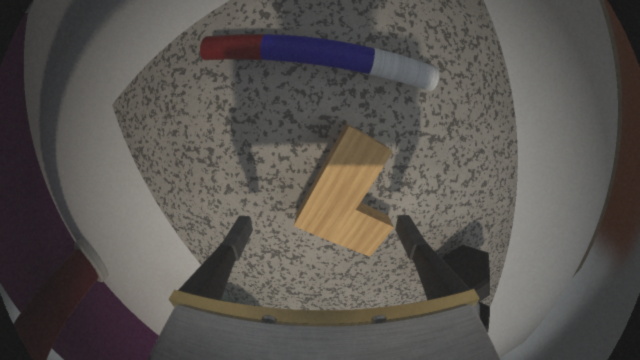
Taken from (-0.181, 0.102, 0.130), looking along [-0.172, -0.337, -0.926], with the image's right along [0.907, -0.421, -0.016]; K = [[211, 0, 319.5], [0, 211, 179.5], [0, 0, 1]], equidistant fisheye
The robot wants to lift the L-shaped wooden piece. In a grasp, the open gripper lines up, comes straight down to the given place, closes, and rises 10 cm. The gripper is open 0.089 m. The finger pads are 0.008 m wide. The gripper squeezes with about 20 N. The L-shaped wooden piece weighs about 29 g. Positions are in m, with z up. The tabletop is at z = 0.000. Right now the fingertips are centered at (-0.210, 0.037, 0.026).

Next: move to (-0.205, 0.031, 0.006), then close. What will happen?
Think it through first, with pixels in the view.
Open fingertips: (269, 212) and (396, 211)
Their height above the table: 0.006 m
Way in: clear.
The fingers overlap it by 0.010 m from their tips.
Width at the pads: 0.054 m
Once gripped, the pads press on it about 20° from head-on.
Weight: about 29 g
Center of mass: (347, 200), 0.011 m horizontally from the middle of where it's gripped
The pads can hold that.
Answer: It's held firmly, and lifts cleanly.

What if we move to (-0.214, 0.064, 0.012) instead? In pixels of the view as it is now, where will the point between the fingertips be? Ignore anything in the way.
(299, 180)

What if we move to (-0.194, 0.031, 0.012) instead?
(349, 211)
